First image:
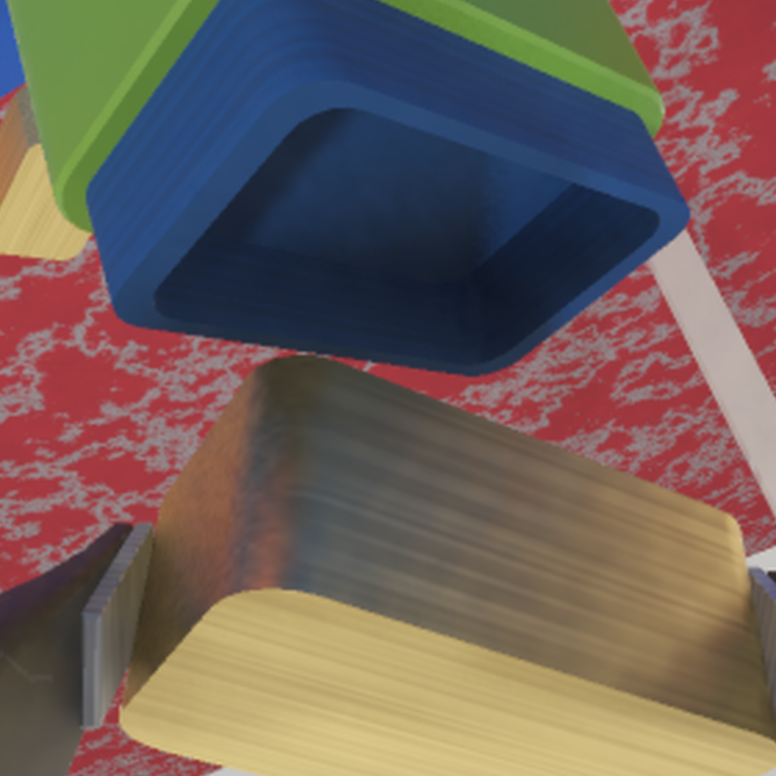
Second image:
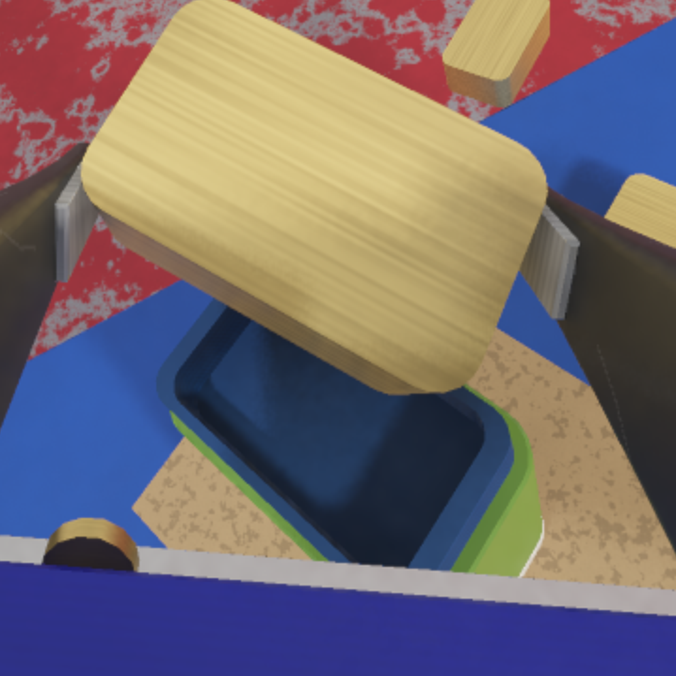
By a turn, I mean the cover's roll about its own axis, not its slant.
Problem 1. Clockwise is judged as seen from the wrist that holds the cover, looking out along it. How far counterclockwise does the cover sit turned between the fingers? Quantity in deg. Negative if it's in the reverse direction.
-25
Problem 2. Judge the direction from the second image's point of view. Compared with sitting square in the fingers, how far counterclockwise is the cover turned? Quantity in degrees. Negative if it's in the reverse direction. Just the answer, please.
-25
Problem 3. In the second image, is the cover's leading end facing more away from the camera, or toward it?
away
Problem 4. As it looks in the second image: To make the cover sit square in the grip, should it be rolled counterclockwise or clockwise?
counterclockwise
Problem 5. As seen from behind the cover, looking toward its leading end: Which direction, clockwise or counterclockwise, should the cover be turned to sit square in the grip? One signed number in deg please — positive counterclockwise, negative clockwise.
25
